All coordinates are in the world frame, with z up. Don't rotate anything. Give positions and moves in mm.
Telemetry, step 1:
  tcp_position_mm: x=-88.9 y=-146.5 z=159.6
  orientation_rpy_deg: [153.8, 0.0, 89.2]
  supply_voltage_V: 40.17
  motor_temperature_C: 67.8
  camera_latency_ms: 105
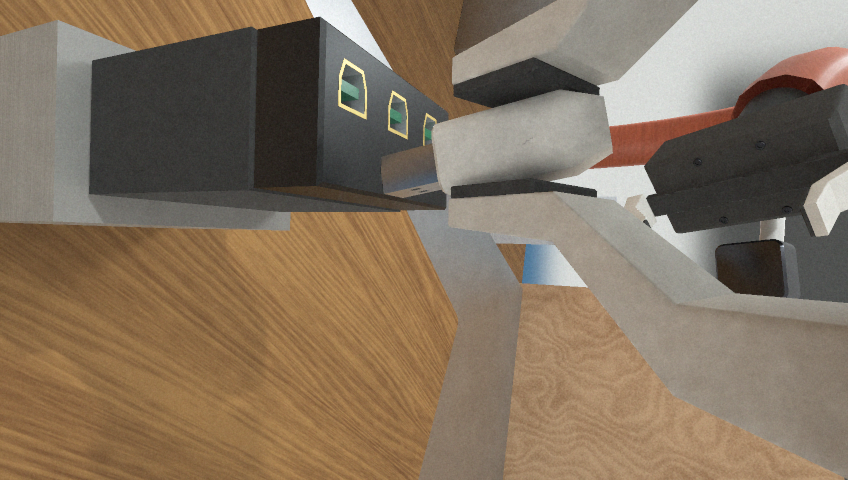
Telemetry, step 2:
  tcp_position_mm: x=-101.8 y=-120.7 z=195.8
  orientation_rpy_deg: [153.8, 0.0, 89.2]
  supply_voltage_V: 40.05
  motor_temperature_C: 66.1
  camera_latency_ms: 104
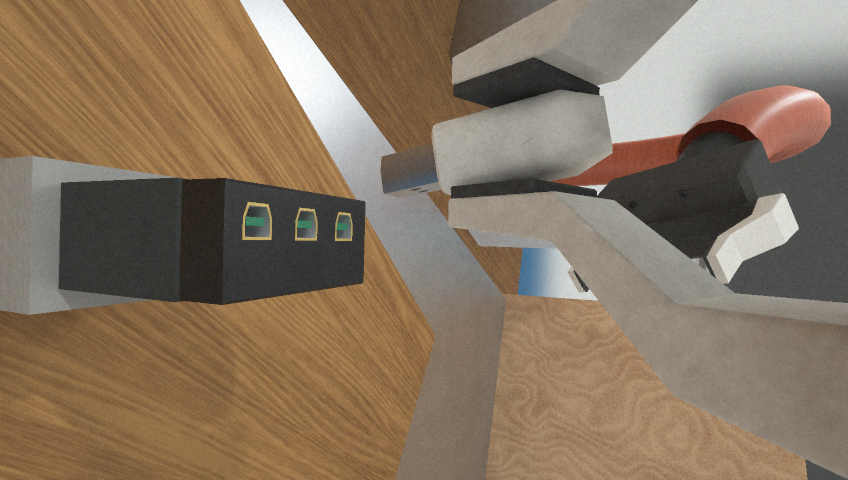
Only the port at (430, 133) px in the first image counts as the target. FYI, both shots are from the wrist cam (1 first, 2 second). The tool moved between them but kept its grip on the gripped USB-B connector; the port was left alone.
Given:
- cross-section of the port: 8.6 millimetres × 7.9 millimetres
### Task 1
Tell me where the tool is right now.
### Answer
x=-101.8 y=-120.7 z=195.8

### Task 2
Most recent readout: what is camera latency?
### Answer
104 ms

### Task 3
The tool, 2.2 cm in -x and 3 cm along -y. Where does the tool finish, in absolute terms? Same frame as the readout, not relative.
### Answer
x=-123.8 y=-150.7 z=195.8

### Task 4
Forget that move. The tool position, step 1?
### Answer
x=-88.9 y=-146.5 z=159.6
